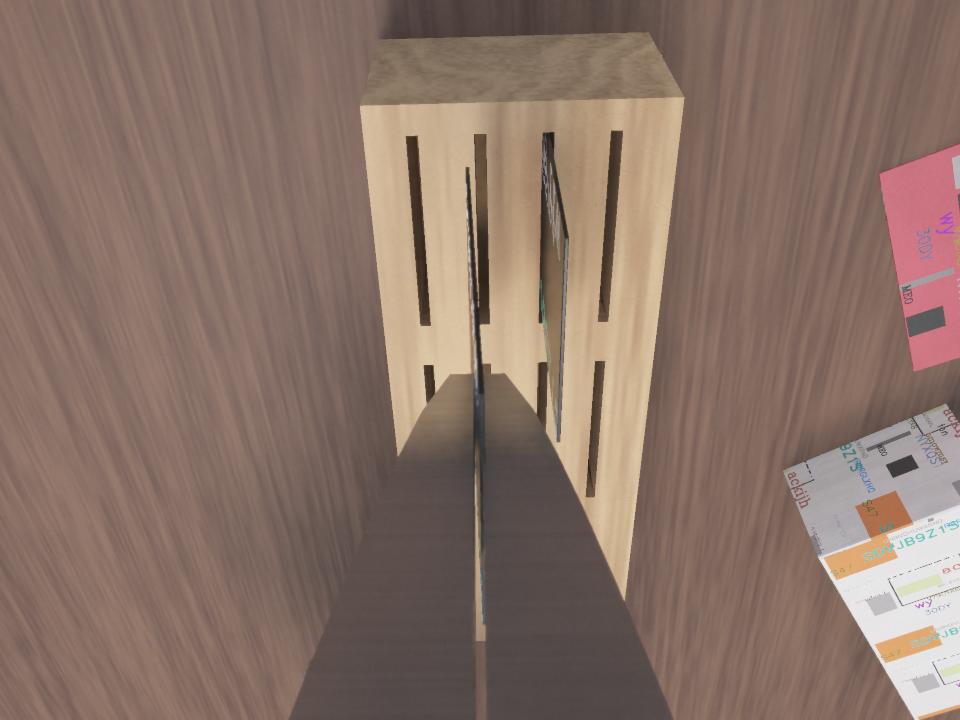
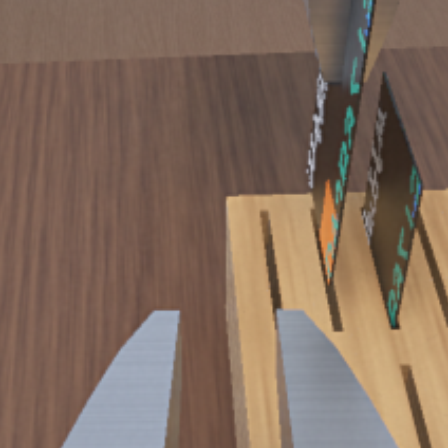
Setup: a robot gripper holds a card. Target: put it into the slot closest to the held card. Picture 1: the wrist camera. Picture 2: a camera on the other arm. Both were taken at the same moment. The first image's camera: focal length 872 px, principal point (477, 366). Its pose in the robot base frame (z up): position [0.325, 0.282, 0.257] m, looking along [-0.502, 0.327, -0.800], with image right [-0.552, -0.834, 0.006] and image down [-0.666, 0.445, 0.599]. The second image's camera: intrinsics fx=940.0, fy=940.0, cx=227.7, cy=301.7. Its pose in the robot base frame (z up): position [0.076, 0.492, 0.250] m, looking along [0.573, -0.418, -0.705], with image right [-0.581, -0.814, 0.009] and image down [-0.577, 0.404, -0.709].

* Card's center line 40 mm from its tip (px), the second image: (334, 107)
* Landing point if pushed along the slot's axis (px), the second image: (314, 266)
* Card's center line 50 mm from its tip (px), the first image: (476, 392)

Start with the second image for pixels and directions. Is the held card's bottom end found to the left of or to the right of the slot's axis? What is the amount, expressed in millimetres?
Left, 3.3 mm

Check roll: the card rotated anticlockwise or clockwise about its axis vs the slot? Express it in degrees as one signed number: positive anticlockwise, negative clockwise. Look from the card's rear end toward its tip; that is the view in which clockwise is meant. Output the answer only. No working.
-1
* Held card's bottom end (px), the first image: (469, 269)
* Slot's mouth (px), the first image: (482, 236)

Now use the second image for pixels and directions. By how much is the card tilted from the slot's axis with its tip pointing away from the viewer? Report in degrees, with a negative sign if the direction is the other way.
-1
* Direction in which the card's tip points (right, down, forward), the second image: [-0.04, 0.72, 0.69]
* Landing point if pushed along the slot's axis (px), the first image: (469, 236)

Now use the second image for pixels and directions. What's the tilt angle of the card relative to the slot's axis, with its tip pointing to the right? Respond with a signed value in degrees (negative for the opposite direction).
-1

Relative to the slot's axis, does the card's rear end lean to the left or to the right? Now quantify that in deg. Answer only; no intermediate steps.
Right, 1°

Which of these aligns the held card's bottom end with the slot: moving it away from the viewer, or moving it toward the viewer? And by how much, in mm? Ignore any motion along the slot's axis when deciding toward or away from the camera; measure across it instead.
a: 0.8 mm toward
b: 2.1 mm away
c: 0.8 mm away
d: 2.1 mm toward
c
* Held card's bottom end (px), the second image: (318, 224)
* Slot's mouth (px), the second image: (325, 265)
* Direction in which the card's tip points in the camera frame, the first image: [-0.03, -0.58, 0.81]
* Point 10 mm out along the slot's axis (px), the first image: (482, 255)

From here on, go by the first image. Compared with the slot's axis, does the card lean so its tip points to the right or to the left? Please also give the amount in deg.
Left, 2°

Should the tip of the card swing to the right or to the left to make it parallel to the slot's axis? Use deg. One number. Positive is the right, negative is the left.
+2

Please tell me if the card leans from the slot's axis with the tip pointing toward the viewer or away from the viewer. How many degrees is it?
Away, 1°
